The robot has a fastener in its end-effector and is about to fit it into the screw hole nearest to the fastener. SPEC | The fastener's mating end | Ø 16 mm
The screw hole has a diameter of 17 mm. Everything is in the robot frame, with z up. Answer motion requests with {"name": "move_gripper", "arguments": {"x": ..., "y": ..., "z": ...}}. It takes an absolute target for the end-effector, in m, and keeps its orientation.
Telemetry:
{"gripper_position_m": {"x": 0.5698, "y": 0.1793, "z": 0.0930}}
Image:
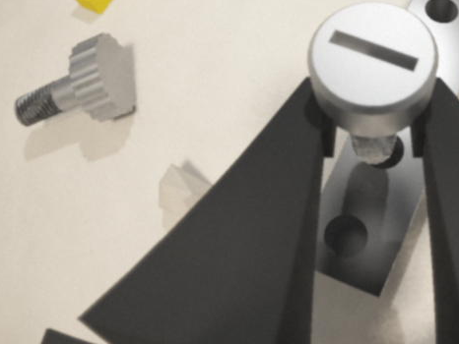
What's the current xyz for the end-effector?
{"x": 0.5698, "y": 0.1793, "z": 0.0930}
